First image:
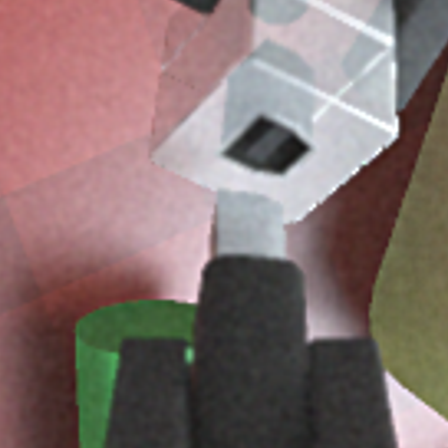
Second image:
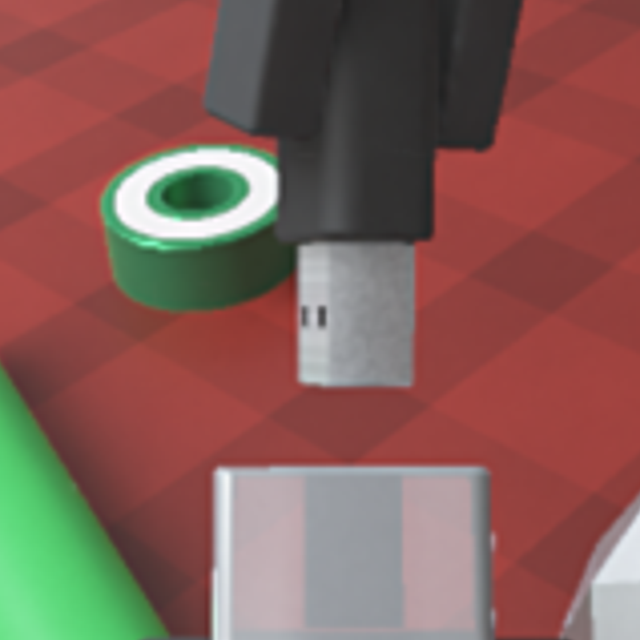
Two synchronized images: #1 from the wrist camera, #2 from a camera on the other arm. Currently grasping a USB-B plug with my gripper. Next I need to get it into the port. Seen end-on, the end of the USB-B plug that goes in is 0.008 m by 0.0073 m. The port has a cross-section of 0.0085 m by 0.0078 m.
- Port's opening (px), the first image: [268, 148]
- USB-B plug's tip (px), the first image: [246, 217]
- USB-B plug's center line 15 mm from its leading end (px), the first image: [247, 322]
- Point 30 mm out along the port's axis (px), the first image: [254, 385]
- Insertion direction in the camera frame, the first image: [0.11, -0.71, 0.69]
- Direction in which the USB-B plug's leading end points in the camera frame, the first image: [0.05, -0.61, 0.79]
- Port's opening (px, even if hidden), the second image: [352, 472]
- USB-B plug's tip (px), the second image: [352, 384]
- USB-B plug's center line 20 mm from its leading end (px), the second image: [353, 147]
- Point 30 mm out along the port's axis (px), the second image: [348, 114]
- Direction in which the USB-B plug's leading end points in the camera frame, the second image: [-0.01, 1.00, -0.03]
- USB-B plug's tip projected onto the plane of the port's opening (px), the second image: [353, 474]
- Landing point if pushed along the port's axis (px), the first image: [249, 164]
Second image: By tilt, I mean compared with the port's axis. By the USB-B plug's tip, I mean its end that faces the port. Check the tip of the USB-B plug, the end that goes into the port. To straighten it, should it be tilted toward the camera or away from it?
Toward the camera
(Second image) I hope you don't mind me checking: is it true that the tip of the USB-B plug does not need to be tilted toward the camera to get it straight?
No
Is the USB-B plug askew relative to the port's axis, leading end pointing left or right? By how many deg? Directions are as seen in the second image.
1° left
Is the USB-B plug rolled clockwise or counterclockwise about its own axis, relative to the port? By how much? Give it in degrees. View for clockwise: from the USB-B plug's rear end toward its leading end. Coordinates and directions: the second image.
25° counterclockwise
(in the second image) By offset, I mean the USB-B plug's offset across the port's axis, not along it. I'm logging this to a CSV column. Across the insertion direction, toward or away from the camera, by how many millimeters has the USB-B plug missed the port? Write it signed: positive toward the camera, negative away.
-3.7
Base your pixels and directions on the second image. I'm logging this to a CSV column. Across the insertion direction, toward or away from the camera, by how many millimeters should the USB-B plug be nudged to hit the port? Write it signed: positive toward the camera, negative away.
3.7
